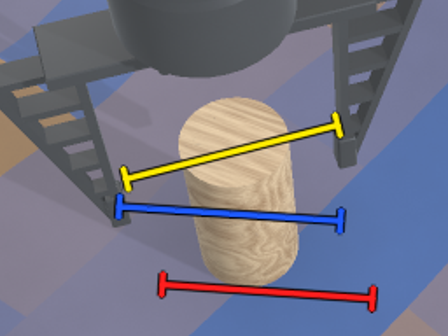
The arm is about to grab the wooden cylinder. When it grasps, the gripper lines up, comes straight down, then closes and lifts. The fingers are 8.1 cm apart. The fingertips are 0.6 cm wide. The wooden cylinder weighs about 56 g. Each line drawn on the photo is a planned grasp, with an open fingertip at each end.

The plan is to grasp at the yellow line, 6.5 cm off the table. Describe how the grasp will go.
It's held firmly, and lifts cleanly.
